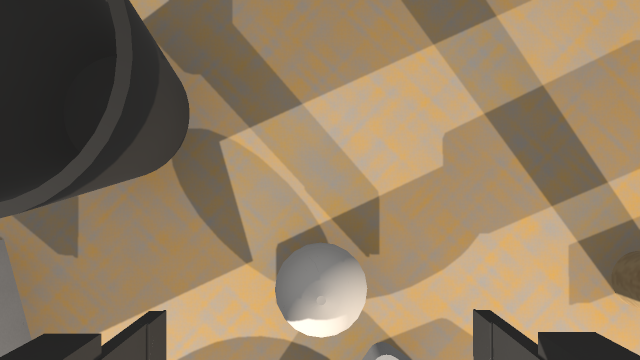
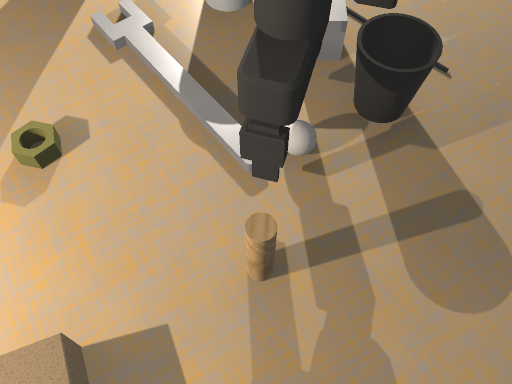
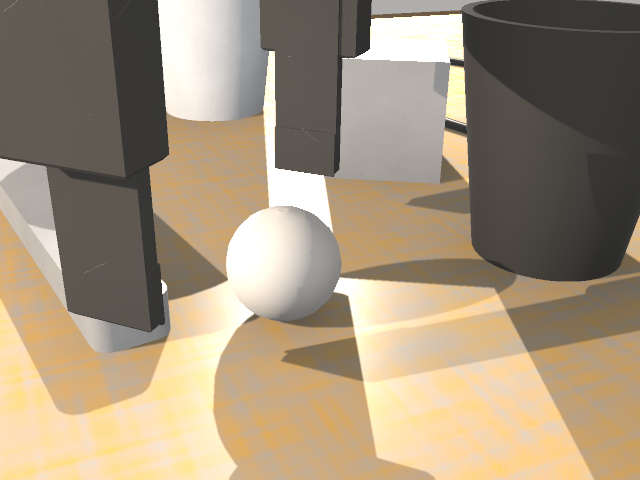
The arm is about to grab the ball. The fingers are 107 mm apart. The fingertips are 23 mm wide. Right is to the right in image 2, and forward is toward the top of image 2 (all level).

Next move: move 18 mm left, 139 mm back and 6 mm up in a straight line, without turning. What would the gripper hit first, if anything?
The ball
